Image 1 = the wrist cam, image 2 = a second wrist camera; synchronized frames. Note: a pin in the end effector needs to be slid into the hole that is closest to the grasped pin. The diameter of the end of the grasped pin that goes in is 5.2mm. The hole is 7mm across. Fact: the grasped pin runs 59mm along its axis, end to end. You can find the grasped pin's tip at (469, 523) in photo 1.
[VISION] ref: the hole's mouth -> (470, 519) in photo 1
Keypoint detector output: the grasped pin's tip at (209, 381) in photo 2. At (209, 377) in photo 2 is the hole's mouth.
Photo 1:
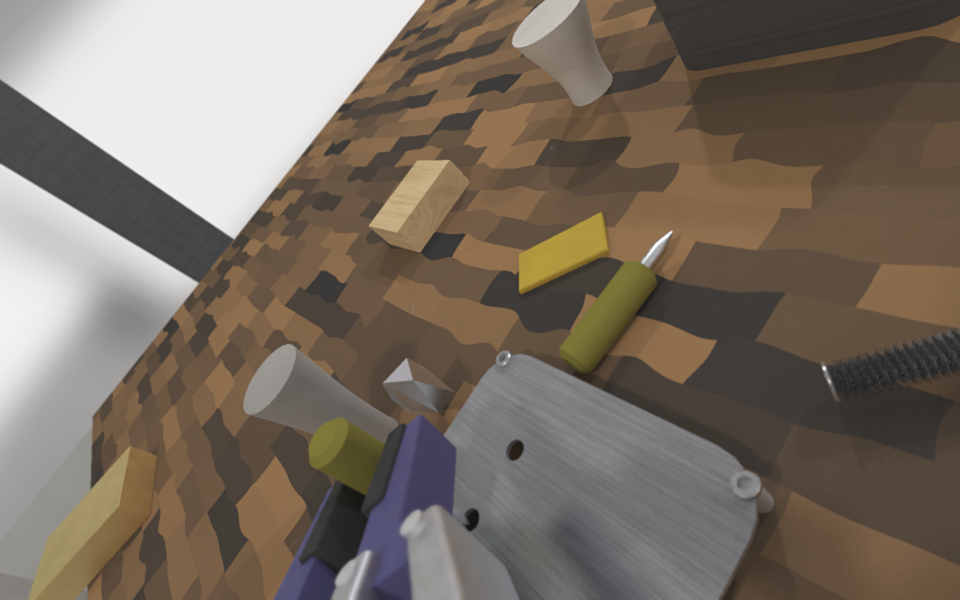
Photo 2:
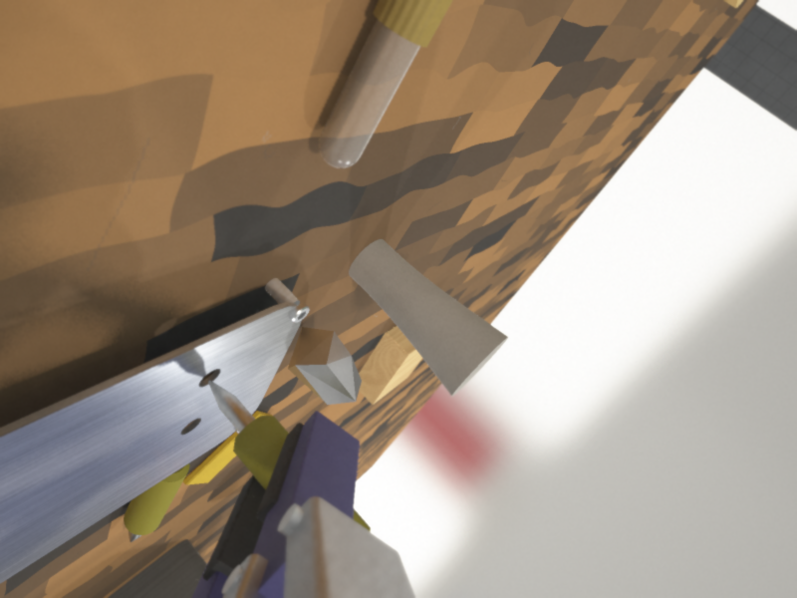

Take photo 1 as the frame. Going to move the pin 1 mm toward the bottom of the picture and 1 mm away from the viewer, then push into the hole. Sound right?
No. That move goes the wrong way. Swing the pin's rear end 3° toward the bottom of the picture, pivoting on its tip. Move the pin 1 mm toward the top of the picture and 1 mm away from the viewer. Then push it straight in.
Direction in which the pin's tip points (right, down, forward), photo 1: [0.59, 0.59, 0.56]
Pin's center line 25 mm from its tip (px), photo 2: (269, 451)
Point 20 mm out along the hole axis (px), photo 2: (256, 431)
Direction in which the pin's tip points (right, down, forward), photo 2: [-0.69, -0.70, 0.19]
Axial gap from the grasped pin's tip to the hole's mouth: 1 mm
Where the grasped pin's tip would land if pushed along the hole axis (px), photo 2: (206, 378)
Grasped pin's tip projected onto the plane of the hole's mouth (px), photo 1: (471, 524)
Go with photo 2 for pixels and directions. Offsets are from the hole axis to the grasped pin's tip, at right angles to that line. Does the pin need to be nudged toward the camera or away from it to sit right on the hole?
Away from it
